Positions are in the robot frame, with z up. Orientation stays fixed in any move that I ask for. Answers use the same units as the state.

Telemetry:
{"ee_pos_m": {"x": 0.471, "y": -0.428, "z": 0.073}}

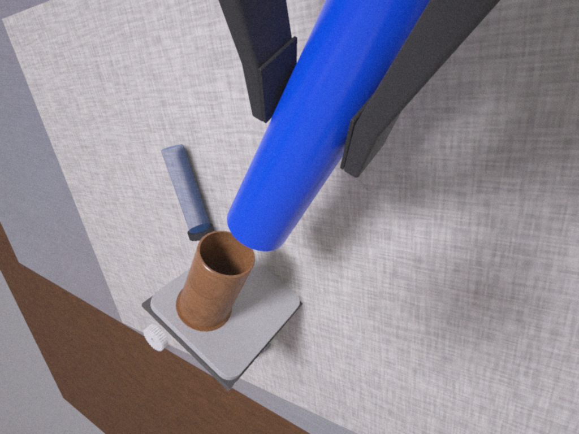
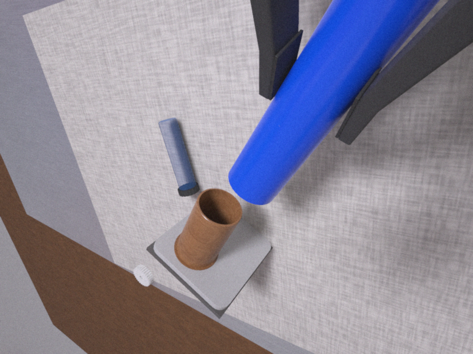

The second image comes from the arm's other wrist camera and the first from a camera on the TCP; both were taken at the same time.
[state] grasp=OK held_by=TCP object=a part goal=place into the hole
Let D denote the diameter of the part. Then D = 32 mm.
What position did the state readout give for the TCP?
{"x": 0.471, "y": -0.428, "z": 0.073}
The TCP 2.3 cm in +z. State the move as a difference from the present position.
{"x": 0.000, "y": 0.000, "z": 0.023}
